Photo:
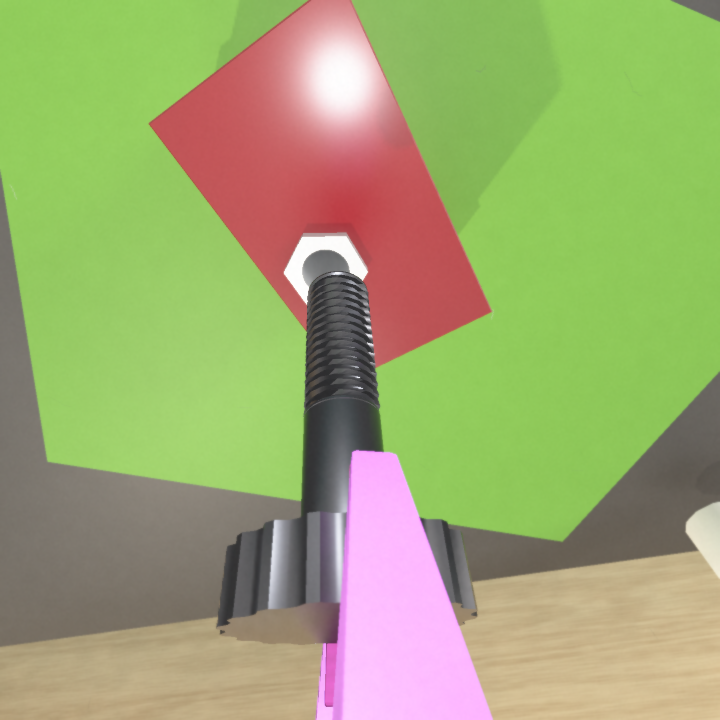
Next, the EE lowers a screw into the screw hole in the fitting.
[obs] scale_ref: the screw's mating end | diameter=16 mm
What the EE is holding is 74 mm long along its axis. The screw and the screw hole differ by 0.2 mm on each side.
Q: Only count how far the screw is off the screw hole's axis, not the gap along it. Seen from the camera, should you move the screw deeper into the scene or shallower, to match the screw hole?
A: Deeper
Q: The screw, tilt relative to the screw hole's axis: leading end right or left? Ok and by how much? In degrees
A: 3° left
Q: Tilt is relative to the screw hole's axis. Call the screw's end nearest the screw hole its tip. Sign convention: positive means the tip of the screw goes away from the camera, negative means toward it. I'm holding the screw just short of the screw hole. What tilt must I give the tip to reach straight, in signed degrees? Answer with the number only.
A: 16
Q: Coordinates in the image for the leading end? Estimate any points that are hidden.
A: (337, 293)
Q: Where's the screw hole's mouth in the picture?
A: (325, 272)
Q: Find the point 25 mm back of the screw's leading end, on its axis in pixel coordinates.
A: (340, 370)
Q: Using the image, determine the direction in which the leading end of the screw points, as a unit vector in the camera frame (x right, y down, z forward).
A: [-0.06, -0.77, 0.63]
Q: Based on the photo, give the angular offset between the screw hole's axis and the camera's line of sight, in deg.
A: 23
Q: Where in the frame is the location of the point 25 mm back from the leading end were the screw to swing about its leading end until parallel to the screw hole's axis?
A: (336, 345)
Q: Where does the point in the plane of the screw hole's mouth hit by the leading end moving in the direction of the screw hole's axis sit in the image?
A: (339, 243)
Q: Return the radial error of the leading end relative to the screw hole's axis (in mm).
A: 11.2
